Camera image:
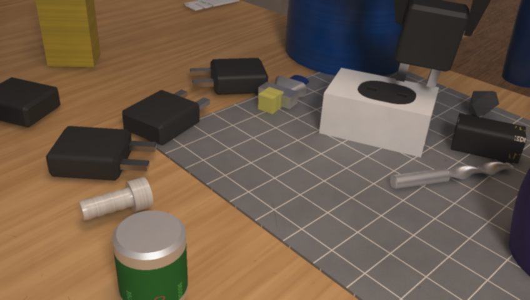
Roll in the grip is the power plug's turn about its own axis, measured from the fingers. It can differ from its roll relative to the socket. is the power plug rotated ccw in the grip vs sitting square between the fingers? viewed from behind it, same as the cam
yes
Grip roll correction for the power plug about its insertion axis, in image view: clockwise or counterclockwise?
clockwise
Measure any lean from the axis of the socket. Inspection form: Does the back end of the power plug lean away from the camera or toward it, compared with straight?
The back end leans 9.1° toward the camera.
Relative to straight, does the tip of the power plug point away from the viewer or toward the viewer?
away
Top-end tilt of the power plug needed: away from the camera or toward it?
The top end needs tilting 9.1° away from the camera.
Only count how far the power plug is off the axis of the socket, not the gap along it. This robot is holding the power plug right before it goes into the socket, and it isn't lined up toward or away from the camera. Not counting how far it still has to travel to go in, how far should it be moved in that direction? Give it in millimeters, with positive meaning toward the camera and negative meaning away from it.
+8.4 mm
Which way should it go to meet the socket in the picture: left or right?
Left
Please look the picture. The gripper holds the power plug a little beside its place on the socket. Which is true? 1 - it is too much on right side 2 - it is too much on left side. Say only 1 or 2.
1
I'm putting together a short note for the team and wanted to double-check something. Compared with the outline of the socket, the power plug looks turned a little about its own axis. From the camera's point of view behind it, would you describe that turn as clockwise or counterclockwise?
Counterclockwise
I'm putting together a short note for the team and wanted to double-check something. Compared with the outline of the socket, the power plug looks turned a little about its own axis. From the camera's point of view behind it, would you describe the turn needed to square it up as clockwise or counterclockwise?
Clockwise
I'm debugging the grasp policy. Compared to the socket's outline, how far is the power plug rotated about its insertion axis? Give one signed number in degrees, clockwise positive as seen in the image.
-7.7°
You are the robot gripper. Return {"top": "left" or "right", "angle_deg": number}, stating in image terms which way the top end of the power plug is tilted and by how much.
{"top": "right", "angle_deg": 3.9}
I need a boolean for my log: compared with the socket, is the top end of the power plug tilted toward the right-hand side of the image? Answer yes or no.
yes
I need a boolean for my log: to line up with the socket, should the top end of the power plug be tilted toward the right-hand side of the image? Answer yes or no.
no
